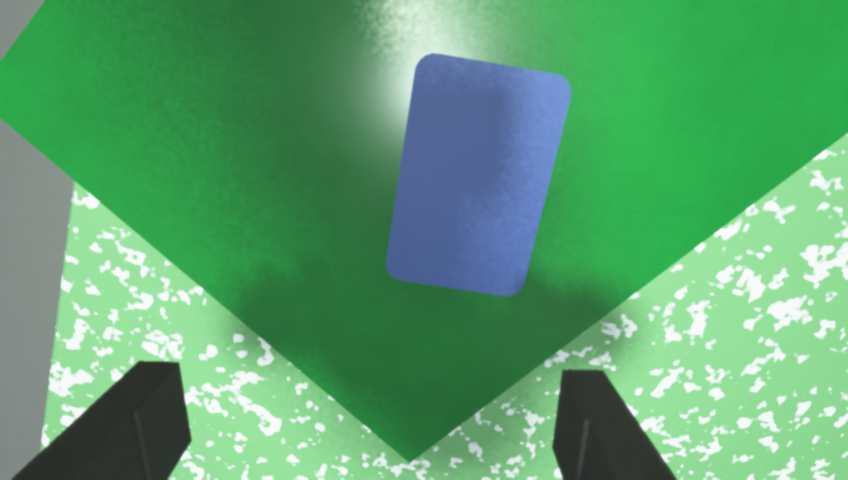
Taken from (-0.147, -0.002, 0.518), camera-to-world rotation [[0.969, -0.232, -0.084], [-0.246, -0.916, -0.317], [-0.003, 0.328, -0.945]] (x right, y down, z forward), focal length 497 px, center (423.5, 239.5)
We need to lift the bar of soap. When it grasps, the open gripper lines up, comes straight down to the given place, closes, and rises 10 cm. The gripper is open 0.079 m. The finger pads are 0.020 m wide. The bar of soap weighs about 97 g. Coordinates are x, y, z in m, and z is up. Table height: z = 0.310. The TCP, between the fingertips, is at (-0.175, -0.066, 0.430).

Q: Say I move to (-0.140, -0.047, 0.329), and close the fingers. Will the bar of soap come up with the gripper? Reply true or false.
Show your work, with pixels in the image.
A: Open fingertips: (370, 178) and (573, 182)
Their height above the table: 0.019 m
Way in: clear.
The fingers overlap it by 0.007 m from their tips.
Width at the pads: 0.058 m
Once gripped, the pads press on it about 10° from head-on.
Weight: about 97 g
Center of mass: (470, 177), 0.000 m horizontally from the middle of where it's gripped
The pads can hold that.
Answer: true
